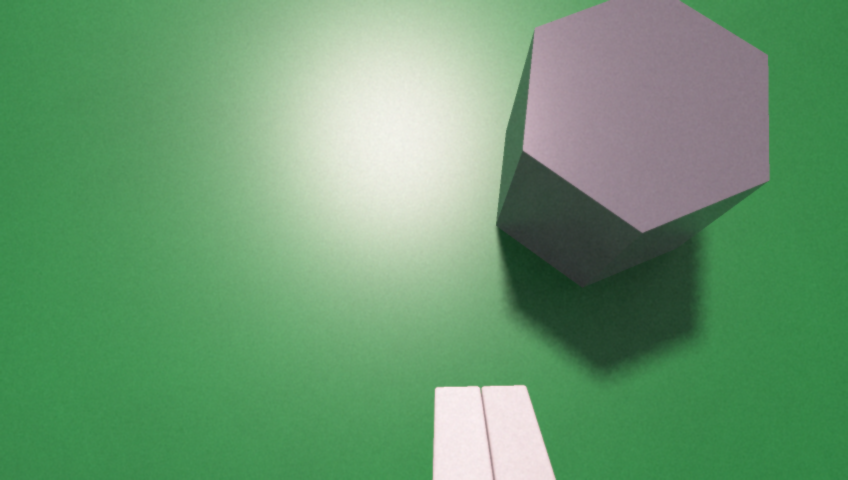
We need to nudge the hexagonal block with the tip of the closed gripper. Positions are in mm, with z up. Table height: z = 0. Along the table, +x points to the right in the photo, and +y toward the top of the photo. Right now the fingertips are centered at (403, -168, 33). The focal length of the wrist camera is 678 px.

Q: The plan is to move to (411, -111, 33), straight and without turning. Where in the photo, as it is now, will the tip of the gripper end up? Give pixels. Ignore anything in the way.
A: (516, 129)

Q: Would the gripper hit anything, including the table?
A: Yes

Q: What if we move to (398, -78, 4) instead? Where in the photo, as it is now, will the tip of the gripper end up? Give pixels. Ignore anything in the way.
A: (441, 61)

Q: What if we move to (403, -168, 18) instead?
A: (472, 437)
